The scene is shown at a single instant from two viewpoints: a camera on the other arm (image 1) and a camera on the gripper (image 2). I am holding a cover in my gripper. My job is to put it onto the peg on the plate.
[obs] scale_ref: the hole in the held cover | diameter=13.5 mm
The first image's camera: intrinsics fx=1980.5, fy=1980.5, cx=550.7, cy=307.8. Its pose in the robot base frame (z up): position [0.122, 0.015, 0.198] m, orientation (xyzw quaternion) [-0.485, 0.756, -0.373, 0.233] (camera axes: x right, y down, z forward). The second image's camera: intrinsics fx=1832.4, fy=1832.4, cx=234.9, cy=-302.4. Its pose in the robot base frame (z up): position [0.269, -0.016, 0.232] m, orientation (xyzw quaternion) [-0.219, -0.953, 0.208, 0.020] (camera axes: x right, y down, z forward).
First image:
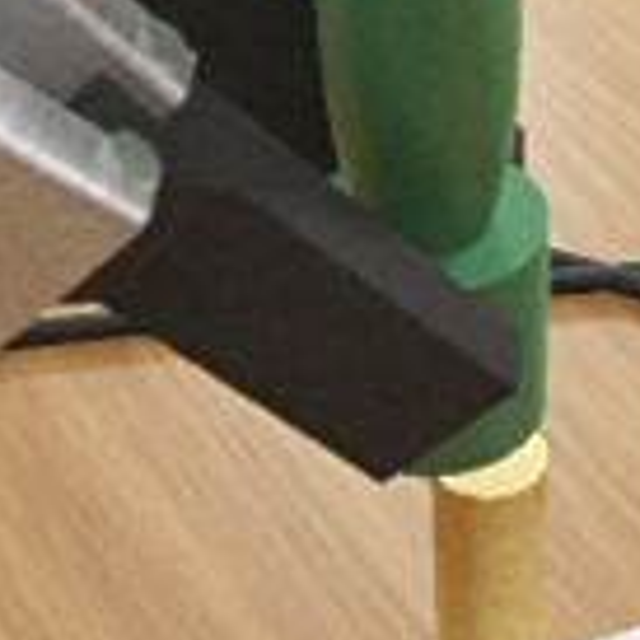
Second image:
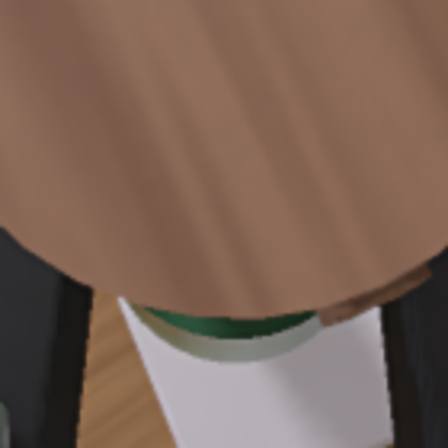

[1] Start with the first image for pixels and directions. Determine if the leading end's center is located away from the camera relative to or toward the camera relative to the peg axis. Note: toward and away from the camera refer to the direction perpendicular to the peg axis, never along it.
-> toward
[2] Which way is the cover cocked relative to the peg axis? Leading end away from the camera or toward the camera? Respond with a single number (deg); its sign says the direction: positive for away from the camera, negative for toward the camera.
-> 3
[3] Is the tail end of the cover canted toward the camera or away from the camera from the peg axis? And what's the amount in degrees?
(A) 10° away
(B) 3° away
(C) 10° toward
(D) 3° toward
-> D
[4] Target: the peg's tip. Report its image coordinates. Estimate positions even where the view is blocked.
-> [488, 456]
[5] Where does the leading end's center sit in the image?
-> [435, 399]
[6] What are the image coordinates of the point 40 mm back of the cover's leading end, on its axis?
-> [422, 74]
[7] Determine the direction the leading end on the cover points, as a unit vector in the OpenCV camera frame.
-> [-0.01, 0.76, 0.65]
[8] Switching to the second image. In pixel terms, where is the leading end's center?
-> [235, 225]
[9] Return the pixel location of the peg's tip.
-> [225, 181]
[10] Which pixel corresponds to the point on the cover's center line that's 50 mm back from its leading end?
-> [235, 112]
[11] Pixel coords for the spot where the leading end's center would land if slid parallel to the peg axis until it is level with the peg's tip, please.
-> [240, 239]
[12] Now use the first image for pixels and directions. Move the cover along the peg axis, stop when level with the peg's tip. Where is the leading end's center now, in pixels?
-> [437, 464]
